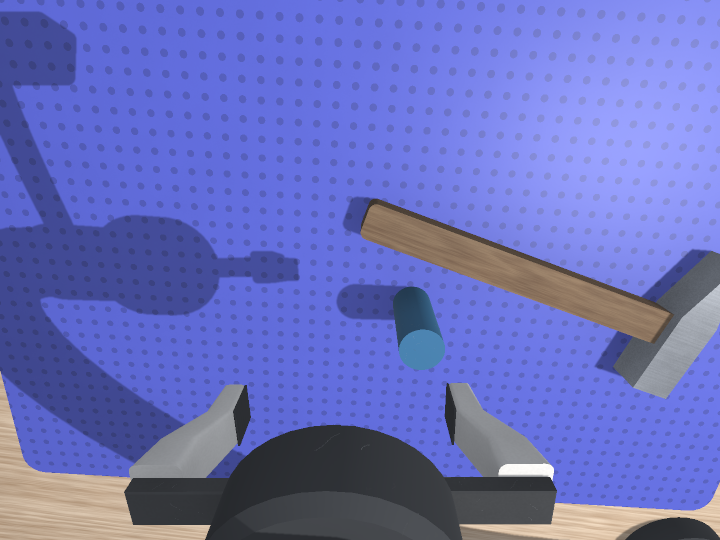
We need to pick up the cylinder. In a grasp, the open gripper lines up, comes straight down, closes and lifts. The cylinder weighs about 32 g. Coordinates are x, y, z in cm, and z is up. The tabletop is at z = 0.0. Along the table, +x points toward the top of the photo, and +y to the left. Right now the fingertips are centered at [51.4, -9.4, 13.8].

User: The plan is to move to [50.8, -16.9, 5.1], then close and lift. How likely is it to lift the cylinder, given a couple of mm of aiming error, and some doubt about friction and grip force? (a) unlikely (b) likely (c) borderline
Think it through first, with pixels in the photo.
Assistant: Open fingertips: [413, 319] and [547, 318]
Their height above the table: 5.1 cm
Way in: a finger hits the cylinder at [414, 330].
Answer: a
